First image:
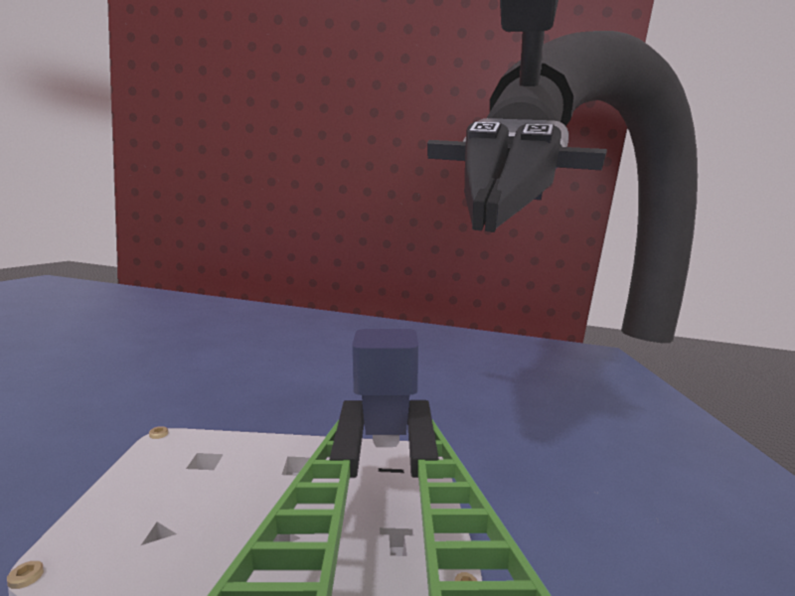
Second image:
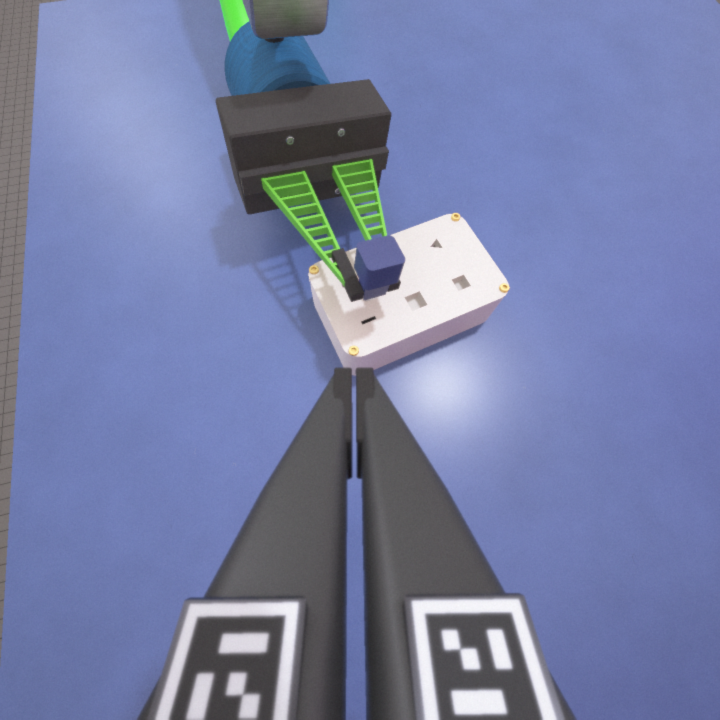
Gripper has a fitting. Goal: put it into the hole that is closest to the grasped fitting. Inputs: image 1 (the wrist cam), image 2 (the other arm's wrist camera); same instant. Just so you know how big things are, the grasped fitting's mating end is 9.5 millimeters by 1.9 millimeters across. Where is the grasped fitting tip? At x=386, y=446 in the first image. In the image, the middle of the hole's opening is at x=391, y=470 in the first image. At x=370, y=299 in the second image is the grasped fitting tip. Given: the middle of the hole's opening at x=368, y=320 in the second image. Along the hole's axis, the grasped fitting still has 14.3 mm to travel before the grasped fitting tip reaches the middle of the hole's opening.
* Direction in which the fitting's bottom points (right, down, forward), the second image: [-0.10, 0.41, 0.91]
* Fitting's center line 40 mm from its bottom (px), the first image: x=385, y=342

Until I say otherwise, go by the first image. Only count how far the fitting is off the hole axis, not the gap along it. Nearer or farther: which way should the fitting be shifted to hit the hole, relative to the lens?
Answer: Farther

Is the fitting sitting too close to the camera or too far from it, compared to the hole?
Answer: Too close

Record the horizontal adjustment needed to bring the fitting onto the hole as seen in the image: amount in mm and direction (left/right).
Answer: 2.9 mm right

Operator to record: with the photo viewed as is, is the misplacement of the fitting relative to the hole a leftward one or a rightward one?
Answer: Leftward
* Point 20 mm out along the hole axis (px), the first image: x=396, y=423
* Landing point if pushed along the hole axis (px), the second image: x=369, y=310
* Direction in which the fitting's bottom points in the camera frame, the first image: [0.00, 0.97, 0.24]
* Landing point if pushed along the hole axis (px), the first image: x=382, y=480

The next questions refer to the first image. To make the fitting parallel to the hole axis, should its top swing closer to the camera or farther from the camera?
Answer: Farther

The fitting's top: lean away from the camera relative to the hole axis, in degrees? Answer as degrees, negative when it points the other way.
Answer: -2
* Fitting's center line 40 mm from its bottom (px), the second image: x=380, y=254
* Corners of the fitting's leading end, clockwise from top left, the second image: x=364, y=299, x=375, y=296, x=376, y=298, x=365, y=301

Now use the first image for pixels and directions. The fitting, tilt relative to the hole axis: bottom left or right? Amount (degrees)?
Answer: Right, 6°
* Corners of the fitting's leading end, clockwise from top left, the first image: x=376, y=444, x=396, y=444, x=396, y=447, x=375, y=447

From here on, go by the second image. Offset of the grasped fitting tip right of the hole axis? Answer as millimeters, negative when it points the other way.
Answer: +0.1
